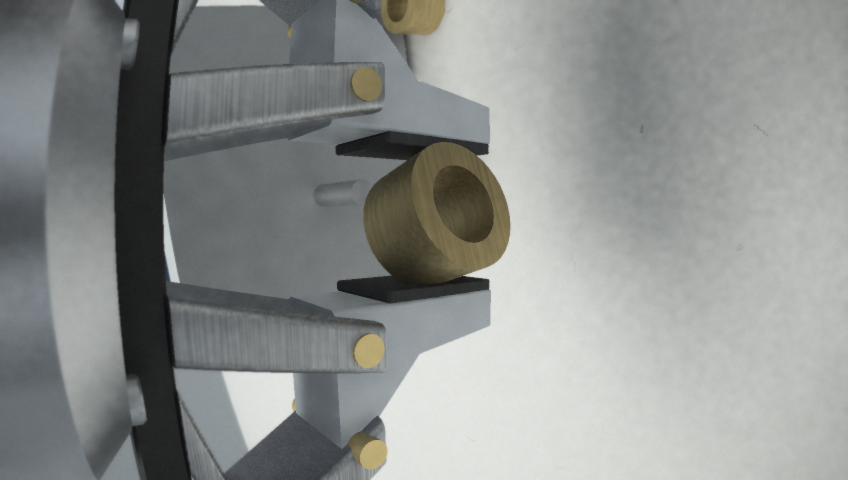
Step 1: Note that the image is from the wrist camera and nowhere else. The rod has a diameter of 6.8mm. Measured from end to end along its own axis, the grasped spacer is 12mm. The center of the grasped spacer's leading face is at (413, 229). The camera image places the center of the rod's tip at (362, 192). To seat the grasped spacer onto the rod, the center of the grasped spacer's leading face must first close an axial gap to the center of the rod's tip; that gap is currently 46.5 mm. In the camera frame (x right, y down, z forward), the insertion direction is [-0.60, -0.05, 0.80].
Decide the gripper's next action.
Swing the grasped spacer's tail end 19.2° toward the bottom of the picture and 5.1° nearer to the camera, pivoting on its leading end. Move the grasped spacer 8 mm toward the top of the picture and 17 mm further from the camera. Then guide it straight on.
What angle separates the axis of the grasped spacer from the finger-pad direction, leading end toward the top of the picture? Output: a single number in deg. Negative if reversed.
-18.7
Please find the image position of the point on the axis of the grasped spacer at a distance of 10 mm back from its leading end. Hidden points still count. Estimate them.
(454, 208)
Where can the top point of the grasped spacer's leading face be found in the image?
(399, 173)
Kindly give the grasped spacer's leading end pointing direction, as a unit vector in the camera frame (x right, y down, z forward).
[-0.62, 0.29, 0.73]
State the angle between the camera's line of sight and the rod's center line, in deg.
29.4
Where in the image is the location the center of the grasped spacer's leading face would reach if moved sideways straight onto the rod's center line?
(487, 183)
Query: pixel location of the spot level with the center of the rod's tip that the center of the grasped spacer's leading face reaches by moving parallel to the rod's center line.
(303, 224)
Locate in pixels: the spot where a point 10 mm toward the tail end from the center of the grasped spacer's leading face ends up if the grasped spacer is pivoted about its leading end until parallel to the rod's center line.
(452, 231)
